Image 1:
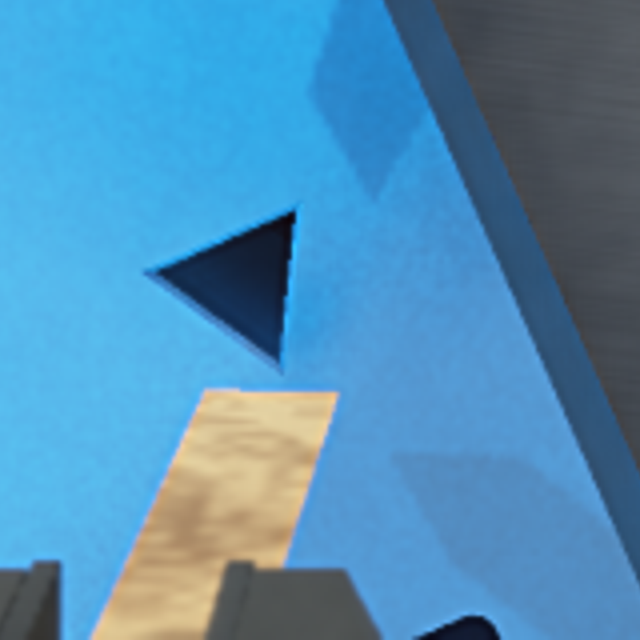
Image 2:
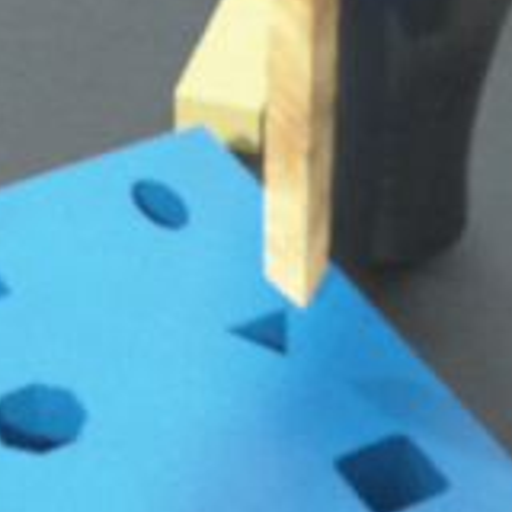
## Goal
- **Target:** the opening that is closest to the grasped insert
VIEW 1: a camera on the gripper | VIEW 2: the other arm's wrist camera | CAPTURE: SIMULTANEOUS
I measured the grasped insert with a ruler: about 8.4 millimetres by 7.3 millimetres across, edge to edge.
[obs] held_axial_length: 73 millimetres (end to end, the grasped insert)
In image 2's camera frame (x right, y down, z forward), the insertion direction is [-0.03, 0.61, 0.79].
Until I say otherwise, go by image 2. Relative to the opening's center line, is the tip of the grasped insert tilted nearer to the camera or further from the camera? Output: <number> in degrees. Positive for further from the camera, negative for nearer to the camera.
1
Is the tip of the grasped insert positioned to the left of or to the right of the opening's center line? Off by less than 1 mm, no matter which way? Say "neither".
right
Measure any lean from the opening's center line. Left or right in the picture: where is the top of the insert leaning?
Left
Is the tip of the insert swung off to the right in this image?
Yes.
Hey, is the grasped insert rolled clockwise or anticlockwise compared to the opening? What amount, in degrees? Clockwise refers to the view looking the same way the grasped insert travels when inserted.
clockwise, 24°
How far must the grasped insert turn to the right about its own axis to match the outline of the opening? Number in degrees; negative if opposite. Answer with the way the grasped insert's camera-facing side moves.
24
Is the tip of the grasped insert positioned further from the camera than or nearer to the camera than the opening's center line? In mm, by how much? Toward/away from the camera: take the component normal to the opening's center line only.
nearer, 5.3 mm
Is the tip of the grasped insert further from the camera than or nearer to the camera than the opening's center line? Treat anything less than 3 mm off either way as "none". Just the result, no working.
nearer
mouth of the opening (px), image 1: (242, 282)
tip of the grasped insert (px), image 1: (272, 429)
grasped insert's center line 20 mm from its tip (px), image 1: (231, 537)
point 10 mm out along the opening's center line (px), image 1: (229, 321)
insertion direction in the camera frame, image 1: [-0.01, 0.00, 1.00]
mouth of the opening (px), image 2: (267, 329)
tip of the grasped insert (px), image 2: (298, 283)
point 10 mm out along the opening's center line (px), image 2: (270, 276)
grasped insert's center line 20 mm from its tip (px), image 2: (301, 164)
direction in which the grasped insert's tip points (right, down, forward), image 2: [0.00, 0.59, 0.81]
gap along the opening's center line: 13.5 mm
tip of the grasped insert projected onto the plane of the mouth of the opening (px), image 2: (293, 356)
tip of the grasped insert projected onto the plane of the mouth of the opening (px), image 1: (287, 371)
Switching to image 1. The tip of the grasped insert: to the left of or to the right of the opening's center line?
right
